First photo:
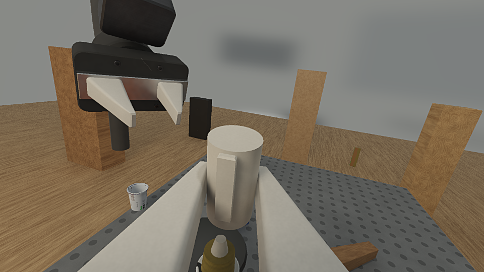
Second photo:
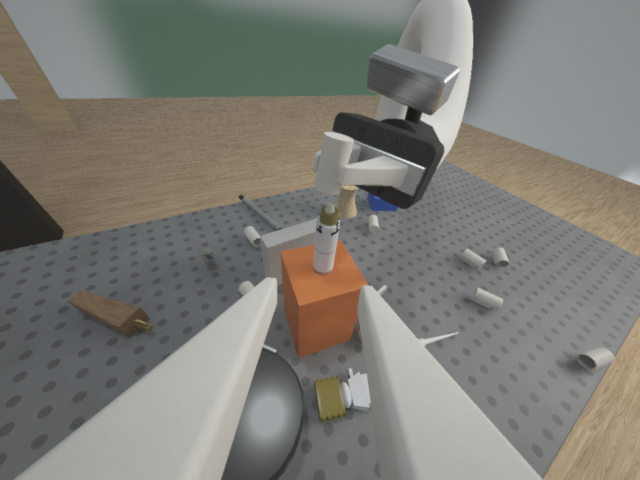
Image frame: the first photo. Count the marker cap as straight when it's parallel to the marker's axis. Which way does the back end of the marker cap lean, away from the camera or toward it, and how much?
Toward the camera, 9 degrees.
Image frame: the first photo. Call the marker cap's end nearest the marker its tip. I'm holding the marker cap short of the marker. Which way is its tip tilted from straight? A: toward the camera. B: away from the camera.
B
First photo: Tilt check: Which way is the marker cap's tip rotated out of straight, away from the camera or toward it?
The tip is rotated 9° away from the camera.
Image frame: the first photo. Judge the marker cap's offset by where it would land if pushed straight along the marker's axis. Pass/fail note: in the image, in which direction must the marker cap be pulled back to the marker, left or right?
Left
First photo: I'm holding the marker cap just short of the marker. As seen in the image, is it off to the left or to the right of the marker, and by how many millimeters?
To the right, 2.4 mm
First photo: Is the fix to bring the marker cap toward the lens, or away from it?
Toward the lens, 2.8 mm.
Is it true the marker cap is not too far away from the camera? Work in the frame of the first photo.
No
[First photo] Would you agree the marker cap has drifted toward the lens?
No
